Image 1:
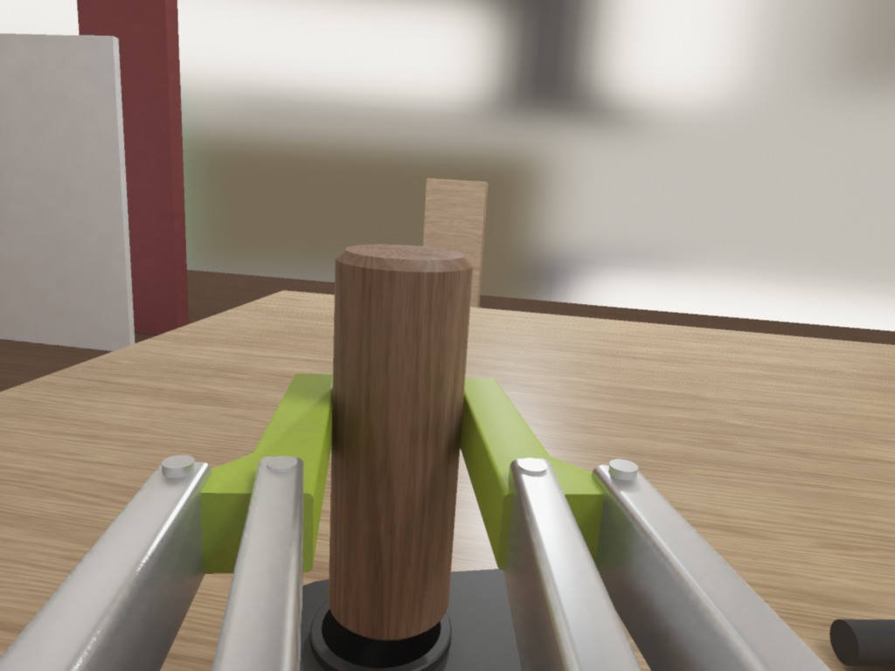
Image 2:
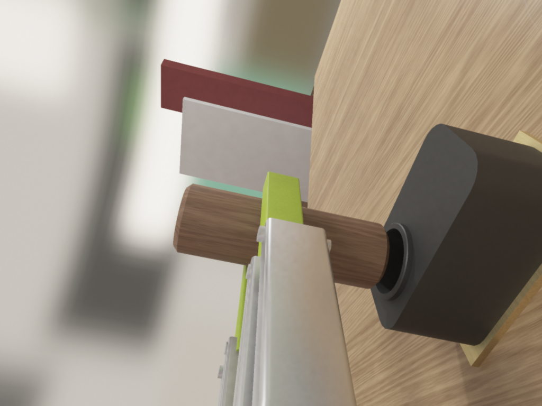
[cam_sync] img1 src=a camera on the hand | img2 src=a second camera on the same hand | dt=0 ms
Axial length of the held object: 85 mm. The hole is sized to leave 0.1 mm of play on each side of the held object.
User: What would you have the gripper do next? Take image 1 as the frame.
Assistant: Move the held object 1.5 mm to the left and 0.7 mm away from the viewer. Then guide it straight in.
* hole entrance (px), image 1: (381, 624)
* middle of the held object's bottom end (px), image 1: (389, 604)
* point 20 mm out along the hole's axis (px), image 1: (384, 551)
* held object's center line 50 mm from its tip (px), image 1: (398, 410)
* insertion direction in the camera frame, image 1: [-0.06, 0.97, 0.23]
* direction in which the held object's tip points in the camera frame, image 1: [-0.06, 0.97, 0.24]
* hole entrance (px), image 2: (387, 260)
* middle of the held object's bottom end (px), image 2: (376, 256)
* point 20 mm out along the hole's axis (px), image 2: (344, 251)
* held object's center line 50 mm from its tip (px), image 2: (264, 233)
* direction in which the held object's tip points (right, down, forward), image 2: [0.97, 0.21, 0.11]
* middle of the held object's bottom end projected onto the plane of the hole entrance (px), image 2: (389, 259)
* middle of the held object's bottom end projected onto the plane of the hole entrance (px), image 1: (388, 626)
